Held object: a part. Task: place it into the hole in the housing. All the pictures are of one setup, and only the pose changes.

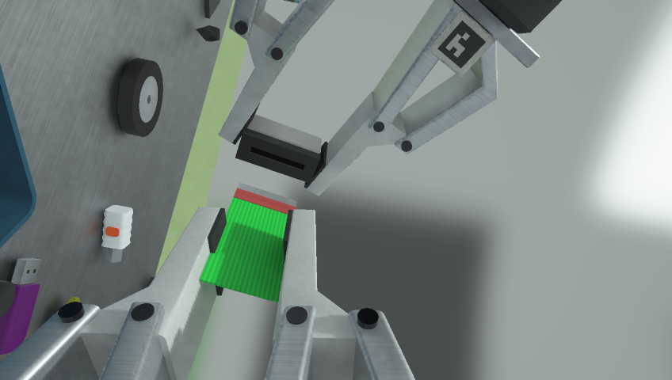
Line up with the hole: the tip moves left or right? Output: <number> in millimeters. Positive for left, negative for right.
0
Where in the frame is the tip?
(268, 193)
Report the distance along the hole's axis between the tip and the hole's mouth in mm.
28 mm

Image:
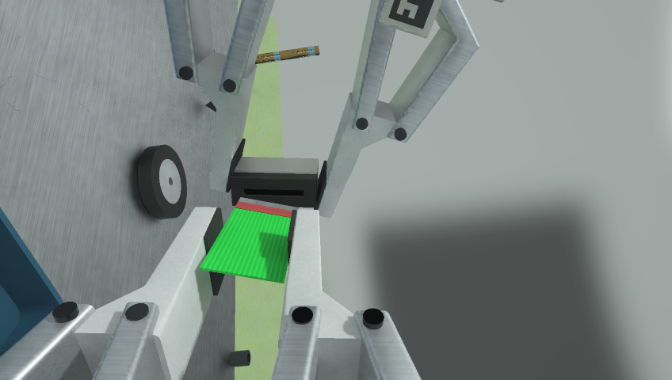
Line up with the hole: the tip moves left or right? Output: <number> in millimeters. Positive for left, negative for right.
0
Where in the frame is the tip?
(269, 203)
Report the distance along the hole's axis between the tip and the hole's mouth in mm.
10 mm
